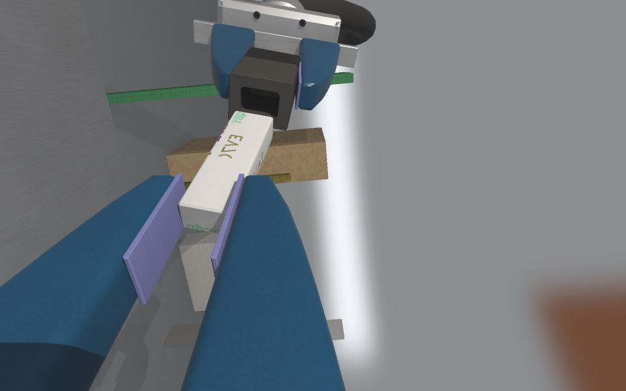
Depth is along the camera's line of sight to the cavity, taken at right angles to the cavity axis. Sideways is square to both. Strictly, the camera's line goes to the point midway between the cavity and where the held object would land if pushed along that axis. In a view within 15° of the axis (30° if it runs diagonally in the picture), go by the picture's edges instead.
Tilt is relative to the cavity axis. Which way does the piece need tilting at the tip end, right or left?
Left

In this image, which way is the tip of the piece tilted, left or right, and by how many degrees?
Right, 2.2 degrees

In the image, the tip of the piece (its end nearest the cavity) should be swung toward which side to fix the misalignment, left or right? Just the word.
left

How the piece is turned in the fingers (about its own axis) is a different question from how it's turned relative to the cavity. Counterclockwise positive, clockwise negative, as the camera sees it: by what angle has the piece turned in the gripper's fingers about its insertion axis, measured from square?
-5.9°

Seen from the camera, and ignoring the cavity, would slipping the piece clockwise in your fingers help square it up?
No

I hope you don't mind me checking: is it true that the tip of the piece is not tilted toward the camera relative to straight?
No

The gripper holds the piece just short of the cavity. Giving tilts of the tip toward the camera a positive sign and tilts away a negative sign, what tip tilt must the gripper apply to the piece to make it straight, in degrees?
-9.0°

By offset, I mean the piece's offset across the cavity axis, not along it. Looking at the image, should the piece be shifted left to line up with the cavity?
Yes
